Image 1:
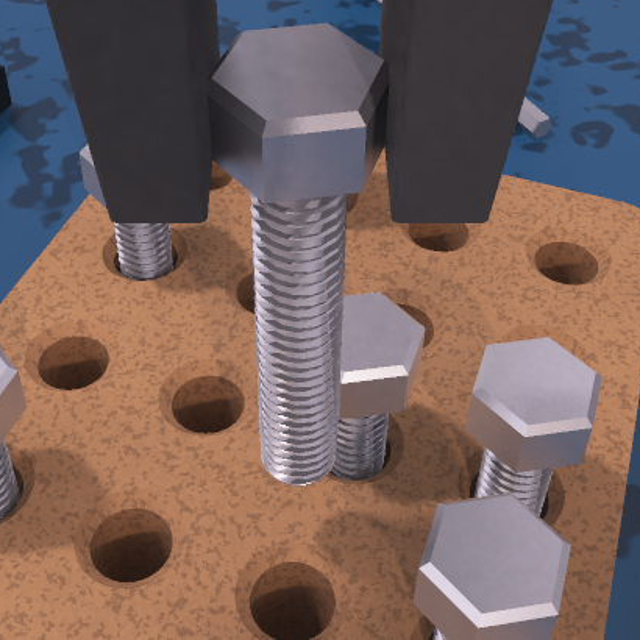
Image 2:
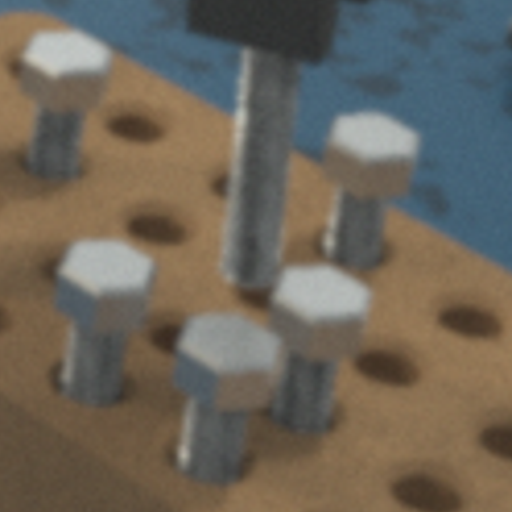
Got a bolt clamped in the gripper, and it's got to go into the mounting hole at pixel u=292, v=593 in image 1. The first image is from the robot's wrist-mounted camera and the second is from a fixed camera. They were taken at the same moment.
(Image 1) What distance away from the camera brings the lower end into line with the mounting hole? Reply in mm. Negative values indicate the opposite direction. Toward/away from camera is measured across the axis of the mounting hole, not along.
-8
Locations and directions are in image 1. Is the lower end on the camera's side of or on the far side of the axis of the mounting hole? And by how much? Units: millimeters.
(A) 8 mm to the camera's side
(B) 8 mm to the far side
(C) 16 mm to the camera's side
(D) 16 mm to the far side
B
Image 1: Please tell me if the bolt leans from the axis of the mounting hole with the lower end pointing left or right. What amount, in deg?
right, 0.9°
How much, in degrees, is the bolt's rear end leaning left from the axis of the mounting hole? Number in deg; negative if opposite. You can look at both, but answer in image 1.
0.9
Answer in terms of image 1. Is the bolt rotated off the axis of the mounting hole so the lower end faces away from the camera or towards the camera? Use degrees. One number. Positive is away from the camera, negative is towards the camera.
2.9
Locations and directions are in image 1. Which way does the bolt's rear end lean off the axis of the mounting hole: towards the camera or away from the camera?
towards
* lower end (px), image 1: [298, 454]
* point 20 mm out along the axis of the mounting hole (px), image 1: [295, 484]
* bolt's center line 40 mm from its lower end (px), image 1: [298, 166]
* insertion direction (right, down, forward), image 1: [-0.02, 0.76, 0.65]
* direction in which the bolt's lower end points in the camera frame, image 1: [0.00, 0.72, 0.69]
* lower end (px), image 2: [249, 274]
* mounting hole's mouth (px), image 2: [183, 334]
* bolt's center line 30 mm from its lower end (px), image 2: [270, 87]
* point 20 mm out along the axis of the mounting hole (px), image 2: [201, 216]
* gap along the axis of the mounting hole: 14 mm
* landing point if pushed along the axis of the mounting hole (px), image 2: [235, 354]
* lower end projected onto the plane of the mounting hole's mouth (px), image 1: [297, 527]
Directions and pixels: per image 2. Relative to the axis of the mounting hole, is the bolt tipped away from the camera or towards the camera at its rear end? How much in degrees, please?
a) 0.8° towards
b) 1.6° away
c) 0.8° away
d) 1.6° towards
b
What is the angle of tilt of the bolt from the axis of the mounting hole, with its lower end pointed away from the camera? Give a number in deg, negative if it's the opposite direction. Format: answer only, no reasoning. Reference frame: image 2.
-1.6
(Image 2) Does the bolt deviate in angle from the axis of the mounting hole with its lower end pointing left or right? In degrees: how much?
right, 2.5°
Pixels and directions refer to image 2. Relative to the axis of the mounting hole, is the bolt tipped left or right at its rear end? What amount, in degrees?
left, 2.5°
